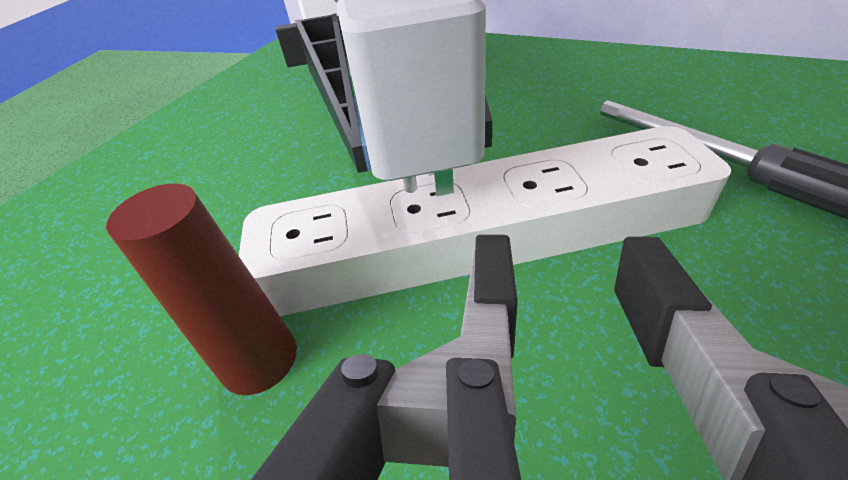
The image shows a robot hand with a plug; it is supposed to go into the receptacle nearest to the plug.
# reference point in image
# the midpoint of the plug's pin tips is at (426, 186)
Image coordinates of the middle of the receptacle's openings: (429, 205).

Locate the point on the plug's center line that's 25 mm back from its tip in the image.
(420, 124)

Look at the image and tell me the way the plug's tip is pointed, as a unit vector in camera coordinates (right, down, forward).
[0.09, 0.71, 0.70]

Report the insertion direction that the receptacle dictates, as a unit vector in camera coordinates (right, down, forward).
[0.09, 0.70, 0.71]

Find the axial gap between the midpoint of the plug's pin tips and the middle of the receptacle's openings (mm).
9.0

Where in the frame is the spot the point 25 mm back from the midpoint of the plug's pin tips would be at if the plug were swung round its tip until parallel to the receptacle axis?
(420, 125)

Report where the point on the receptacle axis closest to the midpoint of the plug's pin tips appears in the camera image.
(427, 187)

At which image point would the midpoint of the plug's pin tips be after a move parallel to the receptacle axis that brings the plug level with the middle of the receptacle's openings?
(429, 205)

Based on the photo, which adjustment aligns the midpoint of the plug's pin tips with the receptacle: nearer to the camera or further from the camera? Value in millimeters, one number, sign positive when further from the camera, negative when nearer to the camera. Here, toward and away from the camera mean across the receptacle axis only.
-0.3

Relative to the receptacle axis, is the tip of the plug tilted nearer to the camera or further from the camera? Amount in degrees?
0°

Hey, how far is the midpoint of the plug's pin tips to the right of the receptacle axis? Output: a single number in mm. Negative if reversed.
0.0
